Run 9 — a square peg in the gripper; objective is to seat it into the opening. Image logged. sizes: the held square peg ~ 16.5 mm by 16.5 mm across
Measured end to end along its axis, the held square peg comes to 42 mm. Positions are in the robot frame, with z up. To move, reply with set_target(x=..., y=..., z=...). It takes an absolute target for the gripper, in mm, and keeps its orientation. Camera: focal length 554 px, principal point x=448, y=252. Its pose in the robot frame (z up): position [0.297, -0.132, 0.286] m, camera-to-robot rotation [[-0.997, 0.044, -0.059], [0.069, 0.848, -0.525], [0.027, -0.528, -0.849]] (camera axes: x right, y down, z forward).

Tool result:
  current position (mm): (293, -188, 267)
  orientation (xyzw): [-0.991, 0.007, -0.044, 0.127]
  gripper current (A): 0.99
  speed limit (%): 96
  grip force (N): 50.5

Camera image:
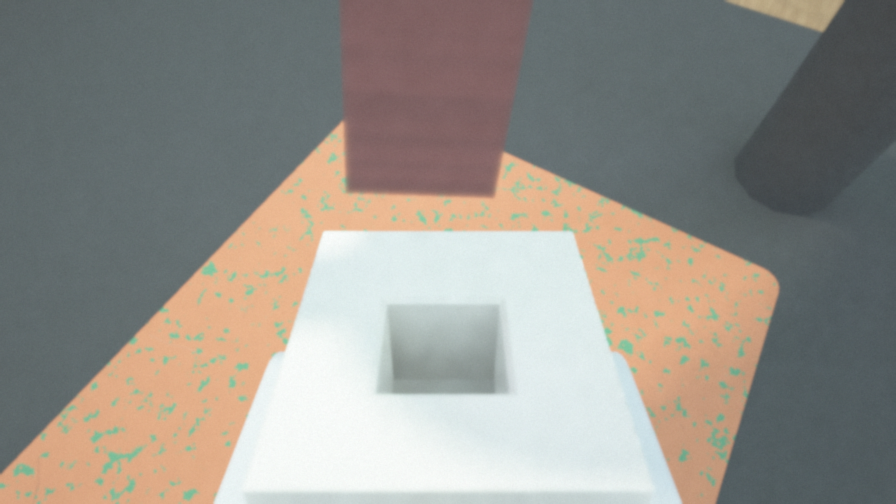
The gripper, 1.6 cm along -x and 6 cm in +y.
set_target(x=277, y=-128, z=267)
